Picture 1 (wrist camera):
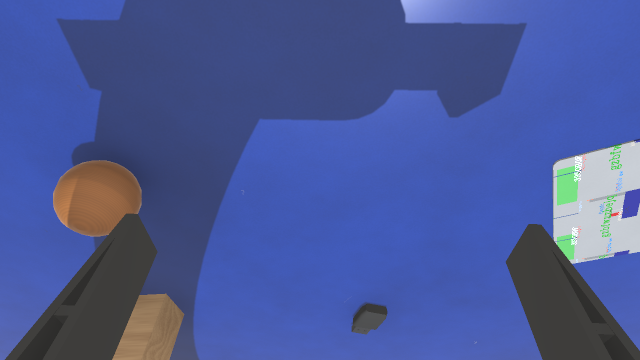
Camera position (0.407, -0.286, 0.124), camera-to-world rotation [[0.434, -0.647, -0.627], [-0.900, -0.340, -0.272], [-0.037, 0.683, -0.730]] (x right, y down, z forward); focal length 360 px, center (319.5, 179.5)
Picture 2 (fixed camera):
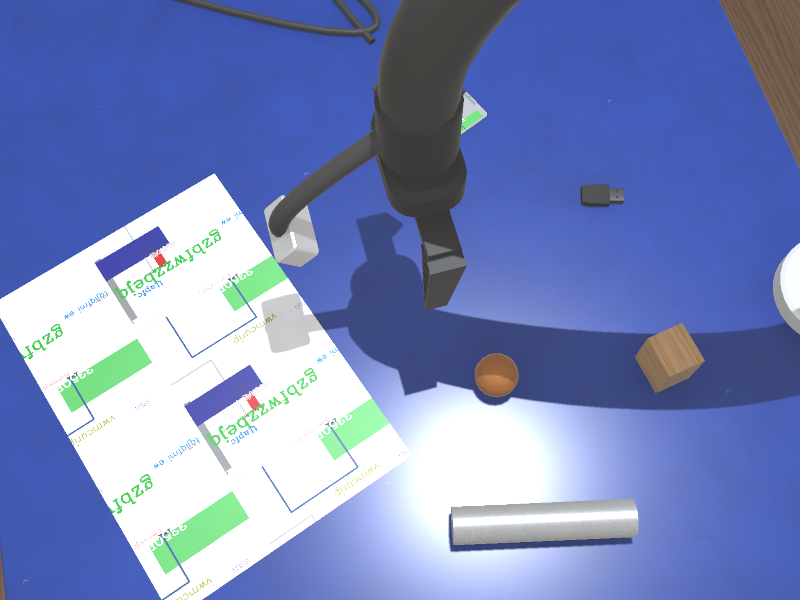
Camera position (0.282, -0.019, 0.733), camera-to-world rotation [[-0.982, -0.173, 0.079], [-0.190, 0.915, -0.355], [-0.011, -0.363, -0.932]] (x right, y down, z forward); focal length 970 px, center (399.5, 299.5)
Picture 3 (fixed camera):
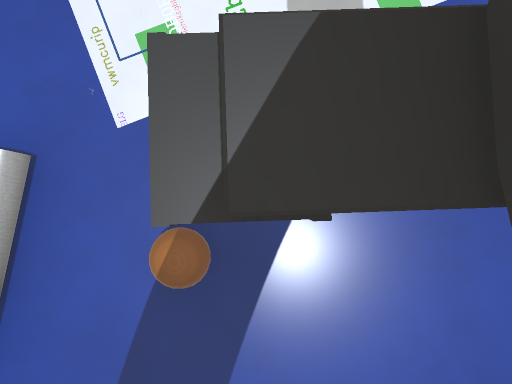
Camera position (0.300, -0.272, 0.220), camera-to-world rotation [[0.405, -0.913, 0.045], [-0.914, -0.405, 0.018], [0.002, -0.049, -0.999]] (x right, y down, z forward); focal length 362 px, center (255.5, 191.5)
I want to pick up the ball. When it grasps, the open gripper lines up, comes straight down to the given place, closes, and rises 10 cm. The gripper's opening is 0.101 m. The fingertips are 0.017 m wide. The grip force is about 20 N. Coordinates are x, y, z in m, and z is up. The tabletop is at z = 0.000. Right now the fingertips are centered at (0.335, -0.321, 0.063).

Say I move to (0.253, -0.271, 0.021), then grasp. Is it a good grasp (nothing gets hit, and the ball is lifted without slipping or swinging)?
No.

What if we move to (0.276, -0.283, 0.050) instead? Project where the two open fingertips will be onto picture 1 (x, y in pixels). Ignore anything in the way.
(35, 263) and (301, 271)

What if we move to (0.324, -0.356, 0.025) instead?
(270, 200) and (526, 206)

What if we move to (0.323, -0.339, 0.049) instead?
(214, 237) and (514, 245)

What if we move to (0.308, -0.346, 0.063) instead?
(213, 299) and (510, 308)
